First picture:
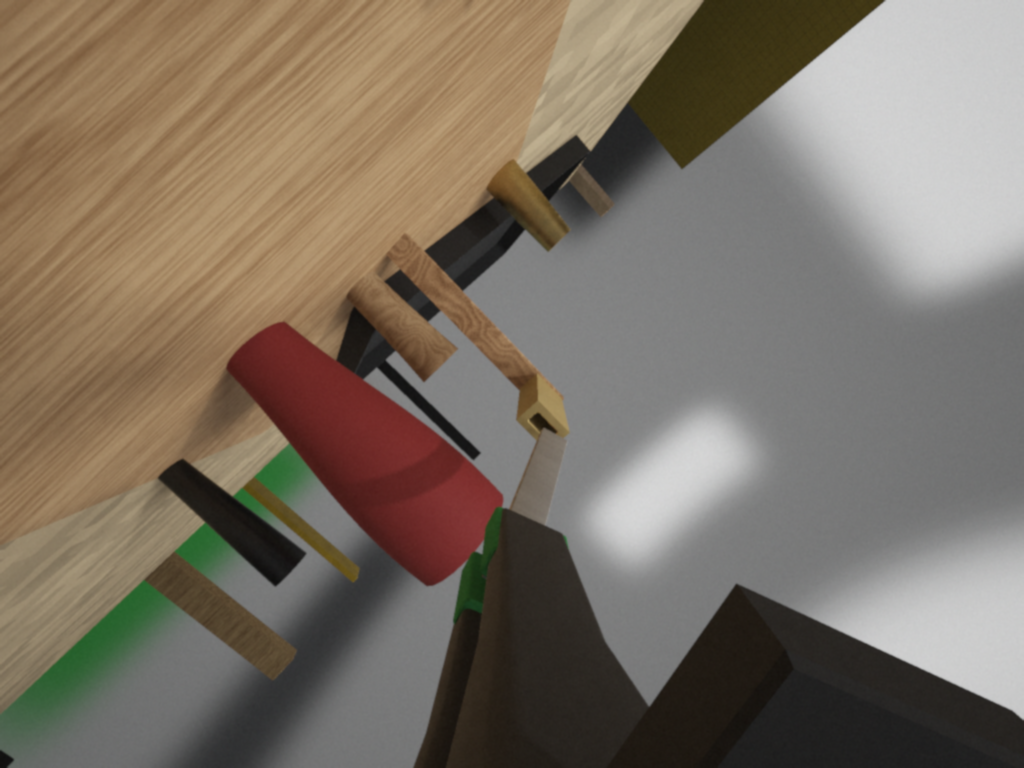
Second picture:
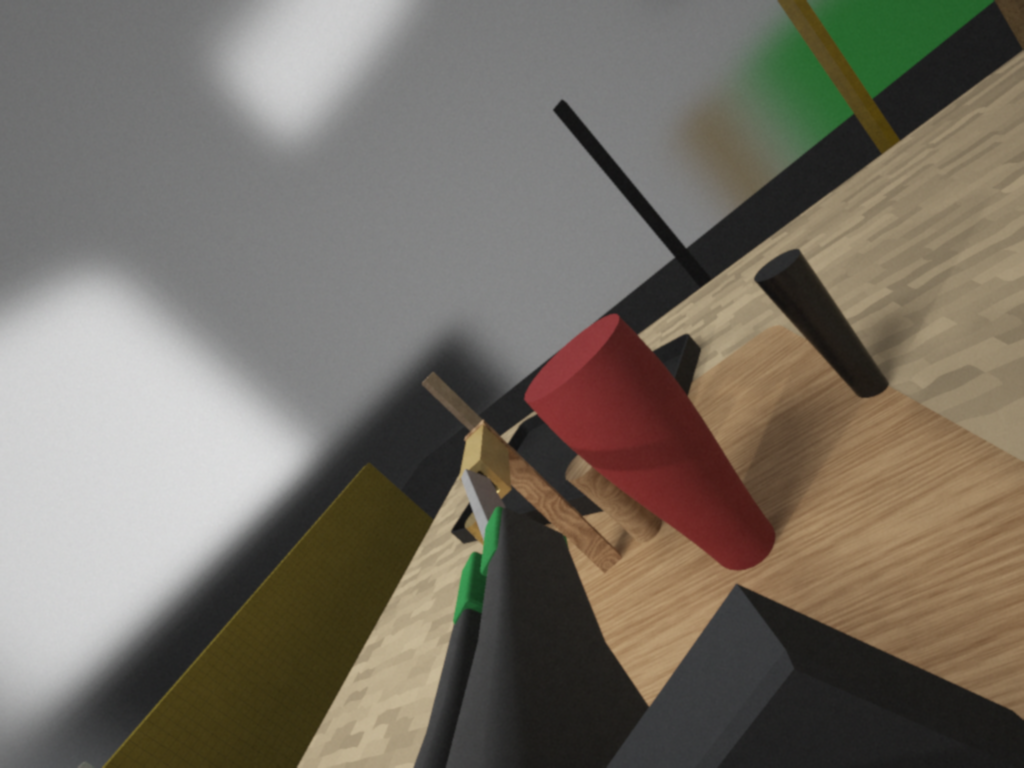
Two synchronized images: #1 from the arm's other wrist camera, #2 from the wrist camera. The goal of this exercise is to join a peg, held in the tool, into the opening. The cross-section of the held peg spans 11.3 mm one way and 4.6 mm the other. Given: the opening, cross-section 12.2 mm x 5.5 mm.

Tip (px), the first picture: (553, 438)
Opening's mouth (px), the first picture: (542, 426)
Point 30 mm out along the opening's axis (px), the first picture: (544, 455)
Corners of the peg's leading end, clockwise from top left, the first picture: (543, 427), (567, 440), (562, 449), (538, 435)
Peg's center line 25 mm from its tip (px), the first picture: (542, 469)
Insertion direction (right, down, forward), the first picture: [0.04, -0.25, 0.97]
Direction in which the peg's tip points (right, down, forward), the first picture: [0.23, -0.33, 0.91]
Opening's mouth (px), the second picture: (485, 484)
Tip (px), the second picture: (475, 478)
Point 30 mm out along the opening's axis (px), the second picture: (483, 519)
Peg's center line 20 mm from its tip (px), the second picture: (483, 494)
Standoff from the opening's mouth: 2.7 mm
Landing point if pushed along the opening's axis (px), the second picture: (475, 475)
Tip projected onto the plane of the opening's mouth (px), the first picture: (552, 435)

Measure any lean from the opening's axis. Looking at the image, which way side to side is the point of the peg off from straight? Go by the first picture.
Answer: Right

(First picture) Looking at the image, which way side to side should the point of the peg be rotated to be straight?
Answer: Left

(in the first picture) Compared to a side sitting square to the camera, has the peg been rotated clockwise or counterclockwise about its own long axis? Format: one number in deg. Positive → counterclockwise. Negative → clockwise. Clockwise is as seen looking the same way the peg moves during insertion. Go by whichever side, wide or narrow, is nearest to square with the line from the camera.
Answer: -11

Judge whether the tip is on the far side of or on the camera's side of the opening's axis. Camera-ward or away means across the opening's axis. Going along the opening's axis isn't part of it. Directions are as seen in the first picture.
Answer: Far side

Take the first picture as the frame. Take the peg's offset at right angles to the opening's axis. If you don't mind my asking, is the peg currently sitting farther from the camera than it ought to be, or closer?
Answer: farther

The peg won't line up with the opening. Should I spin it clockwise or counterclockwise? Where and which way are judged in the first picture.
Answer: Spin it 20° clockwise.

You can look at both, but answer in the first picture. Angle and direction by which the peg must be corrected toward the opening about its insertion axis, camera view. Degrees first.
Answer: 20° clockwise

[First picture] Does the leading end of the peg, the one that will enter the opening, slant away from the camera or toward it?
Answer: toward

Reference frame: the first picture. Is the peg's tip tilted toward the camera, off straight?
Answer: Yes.
